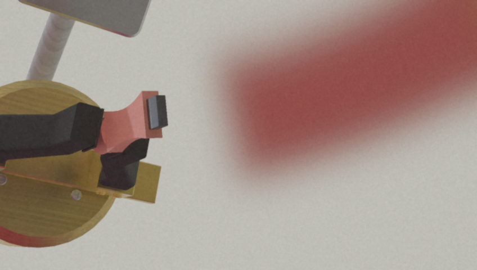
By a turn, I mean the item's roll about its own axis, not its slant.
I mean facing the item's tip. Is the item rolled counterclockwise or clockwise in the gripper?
counterclockwise

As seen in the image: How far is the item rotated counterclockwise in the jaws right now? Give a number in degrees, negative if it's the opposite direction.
16
